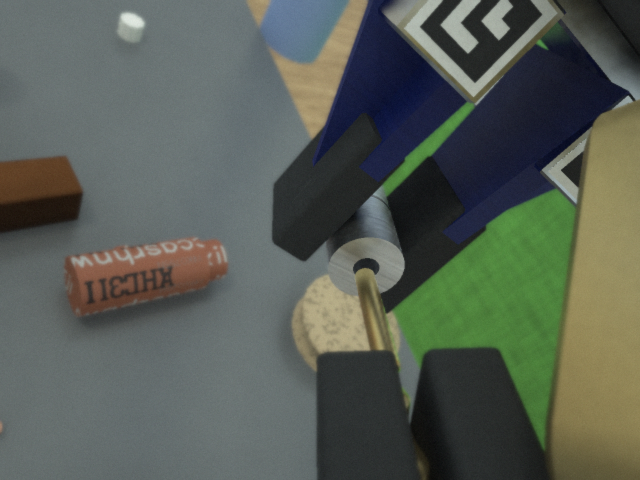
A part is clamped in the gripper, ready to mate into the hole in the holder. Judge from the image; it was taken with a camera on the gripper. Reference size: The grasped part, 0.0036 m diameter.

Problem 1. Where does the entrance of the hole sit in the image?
[366, 268]
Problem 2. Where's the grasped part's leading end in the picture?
[364, 275]
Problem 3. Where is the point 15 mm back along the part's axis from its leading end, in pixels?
[377, 327]
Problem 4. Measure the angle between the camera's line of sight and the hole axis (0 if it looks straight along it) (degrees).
41°
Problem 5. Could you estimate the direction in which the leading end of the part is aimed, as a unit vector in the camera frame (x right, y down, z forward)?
[-0.05, -0.46, 0.89]
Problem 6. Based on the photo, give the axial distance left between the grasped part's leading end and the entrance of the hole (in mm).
4 mm
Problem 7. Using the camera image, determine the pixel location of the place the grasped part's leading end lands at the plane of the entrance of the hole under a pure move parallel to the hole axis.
[362, 262]
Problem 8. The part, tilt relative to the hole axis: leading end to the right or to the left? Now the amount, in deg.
Left, 2°
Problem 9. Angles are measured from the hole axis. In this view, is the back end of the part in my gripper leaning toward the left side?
No
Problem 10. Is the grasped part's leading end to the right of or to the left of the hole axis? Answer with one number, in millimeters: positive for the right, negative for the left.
-1
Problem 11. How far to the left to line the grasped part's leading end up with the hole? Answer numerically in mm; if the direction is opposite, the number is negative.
-1
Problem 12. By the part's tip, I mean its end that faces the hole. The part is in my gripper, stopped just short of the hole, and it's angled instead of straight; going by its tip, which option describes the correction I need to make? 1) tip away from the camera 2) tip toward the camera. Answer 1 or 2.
2
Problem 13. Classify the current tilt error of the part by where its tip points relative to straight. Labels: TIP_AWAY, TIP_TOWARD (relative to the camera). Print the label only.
TIP_AWAY
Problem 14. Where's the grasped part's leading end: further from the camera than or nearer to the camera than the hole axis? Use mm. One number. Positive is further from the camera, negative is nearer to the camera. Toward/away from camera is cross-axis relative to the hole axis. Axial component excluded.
-2
